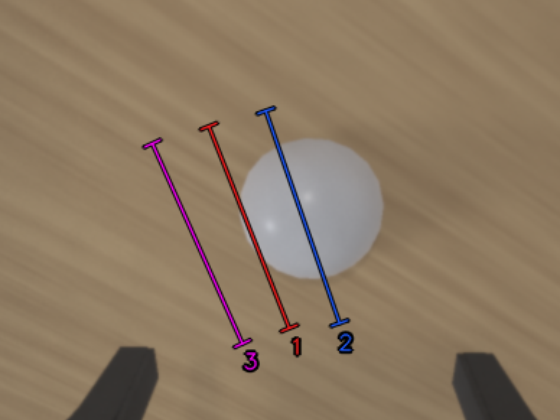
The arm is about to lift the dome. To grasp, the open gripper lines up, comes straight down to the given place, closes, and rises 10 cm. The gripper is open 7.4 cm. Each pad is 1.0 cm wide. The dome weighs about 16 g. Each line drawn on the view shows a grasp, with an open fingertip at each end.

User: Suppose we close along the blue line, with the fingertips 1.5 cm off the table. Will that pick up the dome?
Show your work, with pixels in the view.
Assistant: Open fingertips: [265, 110] and [339, 323]
Way in: clear.
The fingers overlap it by 0.8 cm from their tips.
They meet a corner or a slope.
That's too steep for friction to hold.
Answer: No.
